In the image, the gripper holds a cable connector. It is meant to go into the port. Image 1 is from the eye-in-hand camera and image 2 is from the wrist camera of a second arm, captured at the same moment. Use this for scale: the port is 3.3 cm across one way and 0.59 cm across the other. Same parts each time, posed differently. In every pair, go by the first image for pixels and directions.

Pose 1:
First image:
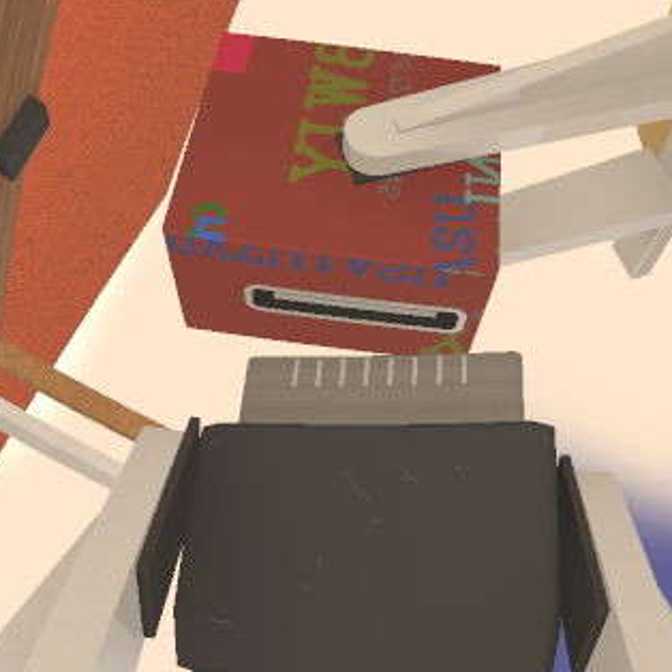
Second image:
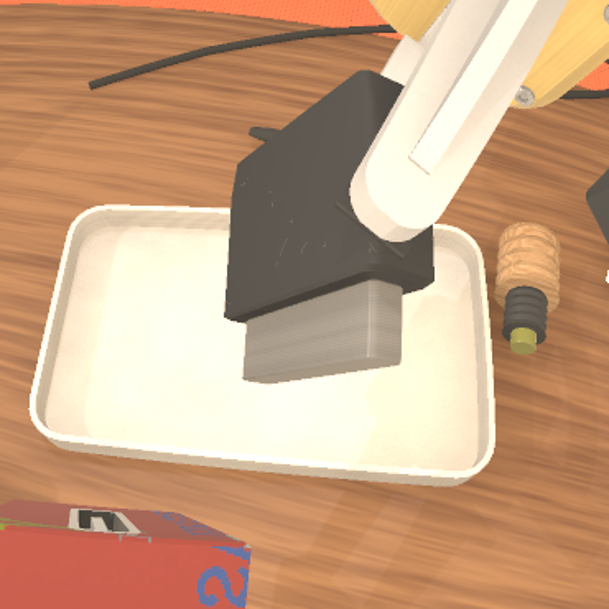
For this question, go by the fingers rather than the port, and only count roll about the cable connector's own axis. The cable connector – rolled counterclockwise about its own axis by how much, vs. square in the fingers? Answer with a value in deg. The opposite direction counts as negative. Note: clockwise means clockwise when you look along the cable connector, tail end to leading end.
14
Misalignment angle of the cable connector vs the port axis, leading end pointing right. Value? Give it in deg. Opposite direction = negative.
-1

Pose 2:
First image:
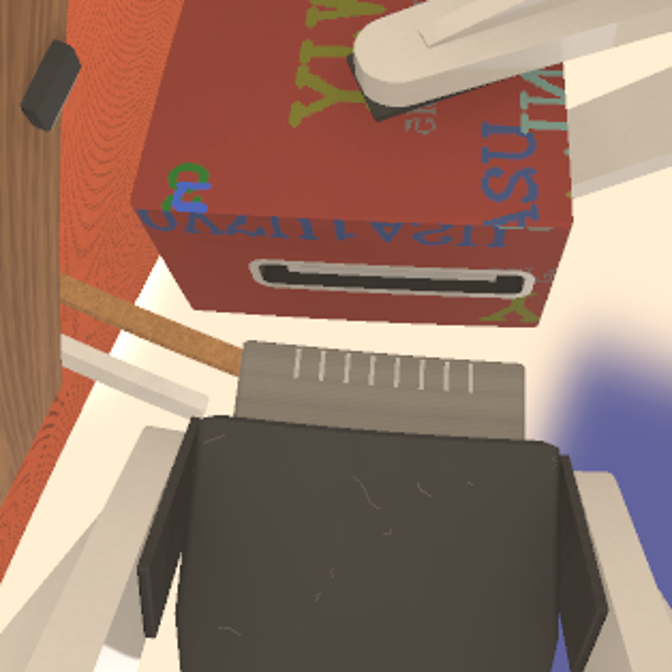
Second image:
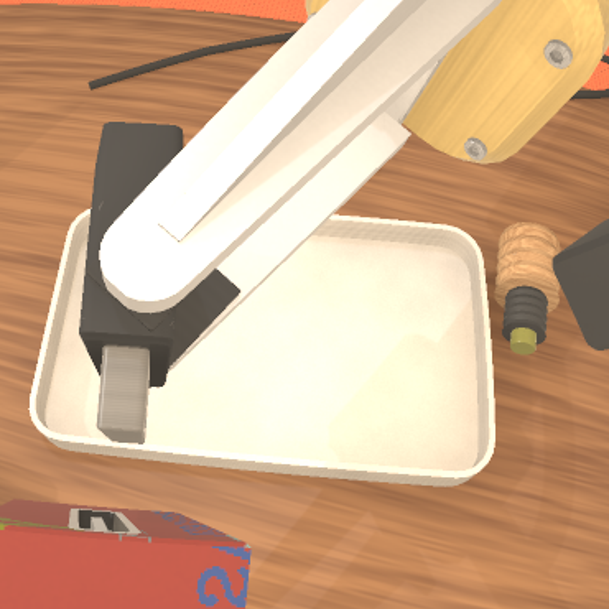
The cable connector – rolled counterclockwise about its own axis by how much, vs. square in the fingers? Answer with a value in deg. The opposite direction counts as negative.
0
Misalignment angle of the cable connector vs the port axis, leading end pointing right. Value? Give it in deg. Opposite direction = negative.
0
